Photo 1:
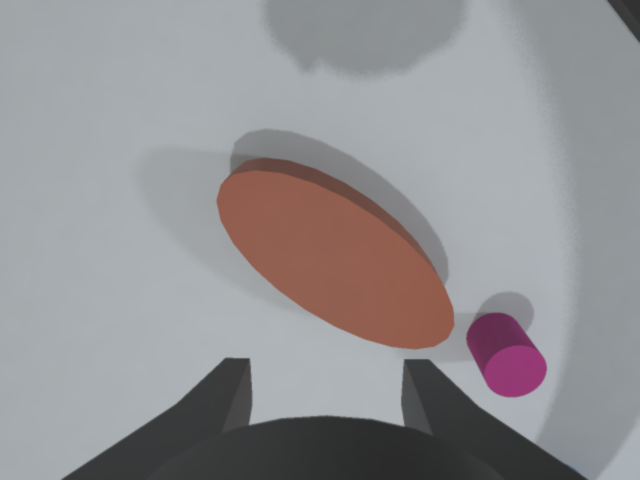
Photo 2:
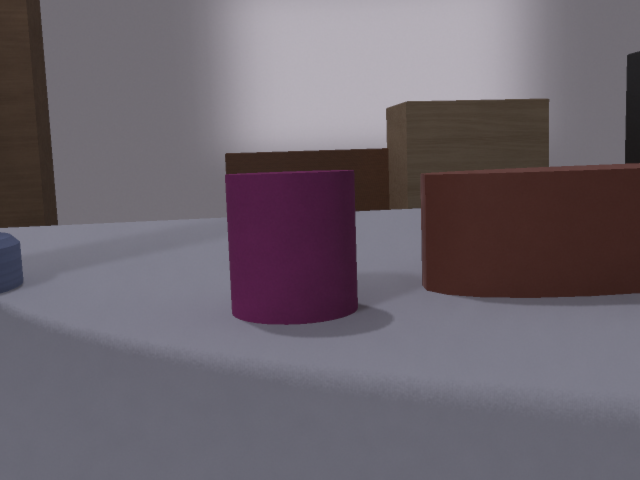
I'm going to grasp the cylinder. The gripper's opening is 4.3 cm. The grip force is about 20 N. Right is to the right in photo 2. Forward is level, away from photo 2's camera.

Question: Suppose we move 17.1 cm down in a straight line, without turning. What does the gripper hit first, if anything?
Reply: The oval block
